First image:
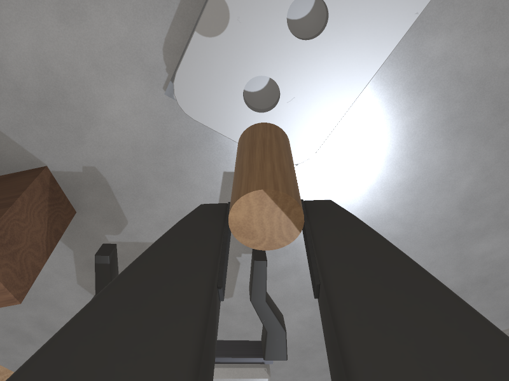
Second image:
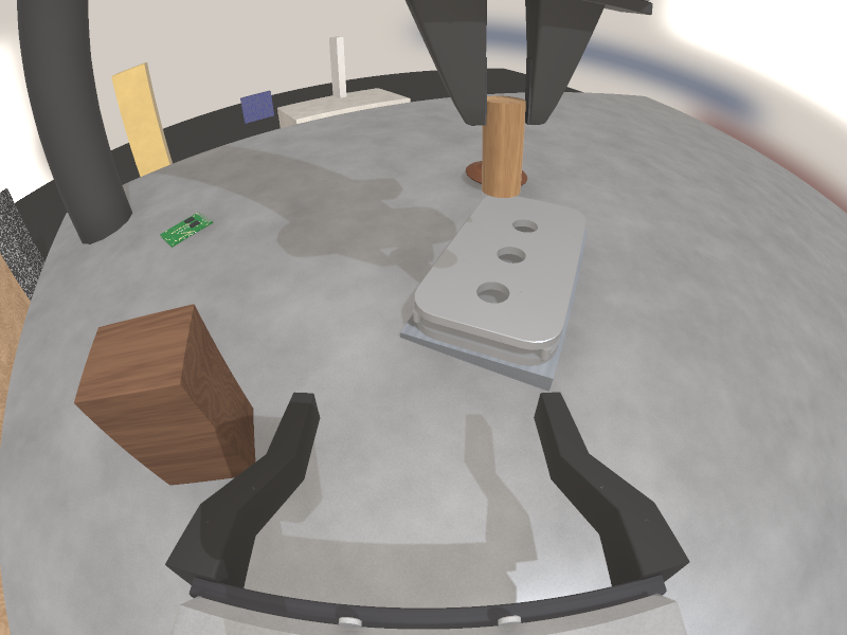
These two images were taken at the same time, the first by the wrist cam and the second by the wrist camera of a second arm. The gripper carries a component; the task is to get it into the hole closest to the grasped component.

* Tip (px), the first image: (263, 147)
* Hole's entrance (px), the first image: (261, 94)
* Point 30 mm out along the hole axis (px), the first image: (262, 114)
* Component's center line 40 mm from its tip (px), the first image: (266, 213)
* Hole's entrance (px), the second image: (493, 292)
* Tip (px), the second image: (500, 189)
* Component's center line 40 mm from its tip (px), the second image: (504, 106)
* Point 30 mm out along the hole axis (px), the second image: (496, 248)
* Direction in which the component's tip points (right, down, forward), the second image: [0.06, 0.73, 0.69]
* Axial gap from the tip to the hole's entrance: 0.063 m
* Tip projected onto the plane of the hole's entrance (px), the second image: (493, 292)
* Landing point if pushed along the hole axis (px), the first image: (262, 95)
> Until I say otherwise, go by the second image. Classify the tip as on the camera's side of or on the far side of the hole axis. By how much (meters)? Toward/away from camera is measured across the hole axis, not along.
0.000 m
